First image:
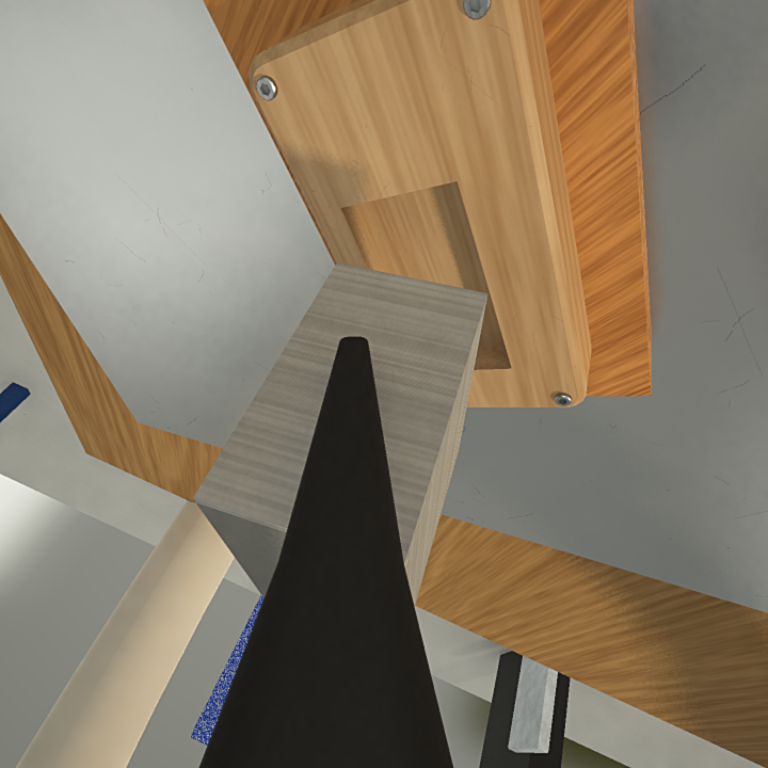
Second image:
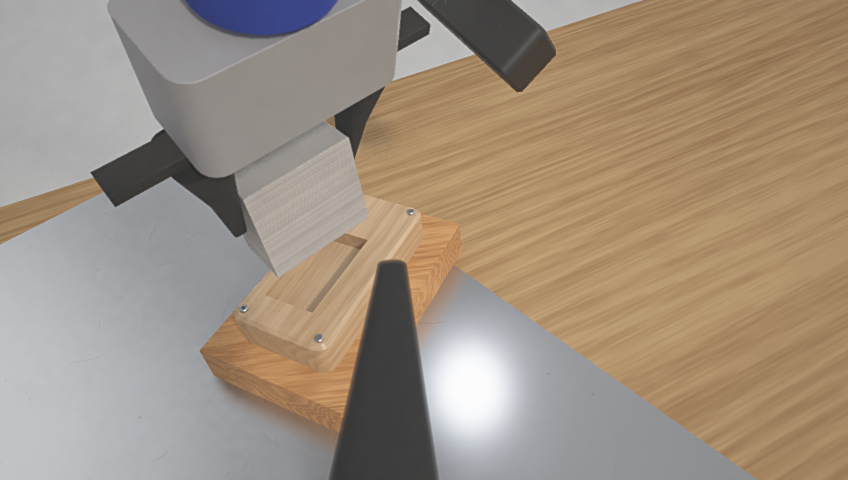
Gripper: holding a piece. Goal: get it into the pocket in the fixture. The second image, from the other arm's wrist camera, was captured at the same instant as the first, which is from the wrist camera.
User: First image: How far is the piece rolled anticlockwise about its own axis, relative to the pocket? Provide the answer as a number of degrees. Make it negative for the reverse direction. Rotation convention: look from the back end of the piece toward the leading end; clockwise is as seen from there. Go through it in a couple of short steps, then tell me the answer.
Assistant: Across its leading end, its midline runs from (350, 355) to (469, 384)
Matched to the pocket, that would run from (355, 371) to (466, 368)
So it's rolled about 23° clockwise
Answer: -23
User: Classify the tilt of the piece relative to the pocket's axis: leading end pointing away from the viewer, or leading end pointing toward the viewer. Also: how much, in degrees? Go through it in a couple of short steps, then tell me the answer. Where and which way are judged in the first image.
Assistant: If it were straight, the piece would be seen about 49° from end-on
It's seen about 52° from end-on
Its back end leans 52 - 49 = 3° away from the viewer, so its leading end points toward the viewer
Answer: toward, 3°
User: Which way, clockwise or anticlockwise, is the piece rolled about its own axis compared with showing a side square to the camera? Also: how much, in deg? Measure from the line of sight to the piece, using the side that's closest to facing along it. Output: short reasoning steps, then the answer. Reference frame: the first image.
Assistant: Across its leading end, its midline runs from (350, 355) to (469, 384)
Square to the camera, that would run from (350, 347) to (465, 393)
So it's rolled about 13° anticlockwise
Answer: anticlockwise, 13°
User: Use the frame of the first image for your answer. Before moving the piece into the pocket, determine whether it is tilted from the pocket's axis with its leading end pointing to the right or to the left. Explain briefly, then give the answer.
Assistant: Leading end at (408, 370)
10 mm back along its center line: (393, 406)
If it were straight, that would be at (392, 405)
The difference has a component of 1.6 px to the right
At about 5.04 px/mm, that's 1.6 / 5.04 = 0.3 mm
Its back end leans asin(0.3 / 10) = 2° that way, so its leading end points to the left
Answer: left
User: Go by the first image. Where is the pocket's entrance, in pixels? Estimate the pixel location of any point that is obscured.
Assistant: (432, 294)
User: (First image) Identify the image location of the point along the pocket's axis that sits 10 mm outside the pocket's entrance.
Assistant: (420, 320)
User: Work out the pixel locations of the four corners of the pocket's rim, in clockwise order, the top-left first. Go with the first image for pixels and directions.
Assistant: (340, 208), (457, 181), (511, 368), (415, 371)
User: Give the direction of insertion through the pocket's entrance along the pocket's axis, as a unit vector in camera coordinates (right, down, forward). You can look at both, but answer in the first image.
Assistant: [0.34, -0.71, 0.62]
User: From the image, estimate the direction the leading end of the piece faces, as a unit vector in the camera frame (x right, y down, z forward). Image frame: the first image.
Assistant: [0.32, -0.75, 0.58]
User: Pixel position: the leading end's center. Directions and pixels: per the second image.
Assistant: (309, 232)
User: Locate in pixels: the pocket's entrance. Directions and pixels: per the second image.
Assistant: (318, 266)
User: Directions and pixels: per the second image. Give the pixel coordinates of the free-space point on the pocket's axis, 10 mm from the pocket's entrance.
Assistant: (314, 252)
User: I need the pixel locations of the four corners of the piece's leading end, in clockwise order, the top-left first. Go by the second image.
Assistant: (249, 246), (335, 192), (367, 218), (278, 277)
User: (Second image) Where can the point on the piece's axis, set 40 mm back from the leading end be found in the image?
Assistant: (285, 167)
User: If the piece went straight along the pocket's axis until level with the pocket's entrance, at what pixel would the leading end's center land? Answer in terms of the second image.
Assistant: (320, 268)
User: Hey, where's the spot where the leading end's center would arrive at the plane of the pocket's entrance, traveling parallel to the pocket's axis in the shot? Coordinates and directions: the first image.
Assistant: (440, 296)
